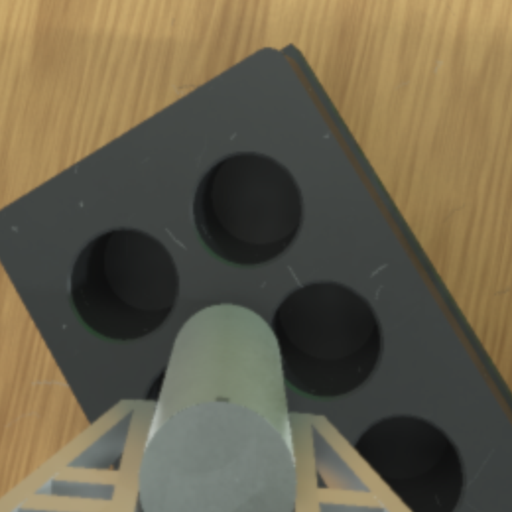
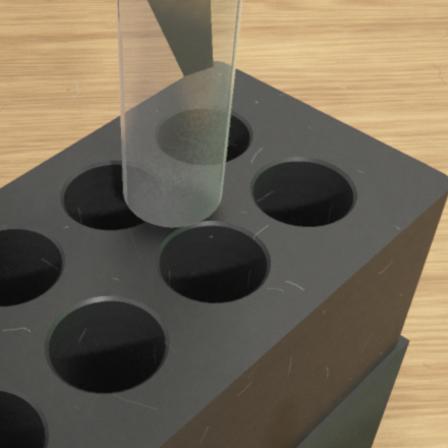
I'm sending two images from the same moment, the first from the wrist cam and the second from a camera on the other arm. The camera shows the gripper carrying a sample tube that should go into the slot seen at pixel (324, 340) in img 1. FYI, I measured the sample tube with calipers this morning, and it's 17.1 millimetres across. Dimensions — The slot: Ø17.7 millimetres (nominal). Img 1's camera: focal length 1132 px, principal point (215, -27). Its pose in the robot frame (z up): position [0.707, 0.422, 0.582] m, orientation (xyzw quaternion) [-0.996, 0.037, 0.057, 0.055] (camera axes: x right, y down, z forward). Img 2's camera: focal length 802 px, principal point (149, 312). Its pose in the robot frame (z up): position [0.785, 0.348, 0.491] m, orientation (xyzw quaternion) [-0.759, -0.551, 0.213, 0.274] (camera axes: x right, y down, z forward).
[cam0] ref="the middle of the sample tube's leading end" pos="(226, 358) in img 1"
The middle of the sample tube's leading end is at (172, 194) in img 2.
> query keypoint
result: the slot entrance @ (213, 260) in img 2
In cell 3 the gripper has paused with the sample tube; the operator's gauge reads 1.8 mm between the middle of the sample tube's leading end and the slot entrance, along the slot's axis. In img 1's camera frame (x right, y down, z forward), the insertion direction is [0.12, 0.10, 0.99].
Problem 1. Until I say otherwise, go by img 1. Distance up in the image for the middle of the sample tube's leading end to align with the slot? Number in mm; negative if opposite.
2.7

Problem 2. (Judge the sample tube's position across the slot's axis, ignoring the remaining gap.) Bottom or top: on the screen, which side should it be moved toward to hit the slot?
top

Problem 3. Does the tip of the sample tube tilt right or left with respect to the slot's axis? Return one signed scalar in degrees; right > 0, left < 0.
-5

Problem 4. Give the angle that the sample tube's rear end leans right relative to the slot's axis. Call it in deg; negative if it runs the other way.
5
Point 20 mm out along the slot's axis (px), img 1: (321, 370)
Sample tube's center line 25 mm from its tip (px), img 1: (223, 400)
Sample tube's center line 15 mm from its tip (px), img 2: (174, 127)
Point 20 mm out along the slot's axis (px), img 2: (218, 163)
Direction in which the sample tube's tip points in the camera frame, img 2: [0.00, 0.58, 0.81]
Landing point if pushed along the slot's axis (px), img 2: (172, 201)
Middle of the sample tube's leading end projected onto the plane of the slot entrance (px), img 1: (227, 355)

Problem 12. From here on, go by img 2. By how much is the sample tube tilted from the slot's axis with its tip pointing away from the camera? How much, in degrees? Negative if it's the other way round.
5

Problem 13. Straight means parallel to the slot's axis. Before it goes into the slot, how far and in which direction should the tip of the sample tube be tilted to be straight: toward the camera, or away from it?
5° toward the camera

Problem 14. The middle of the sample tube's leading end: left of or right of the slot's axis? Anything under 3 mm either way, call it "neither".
Left
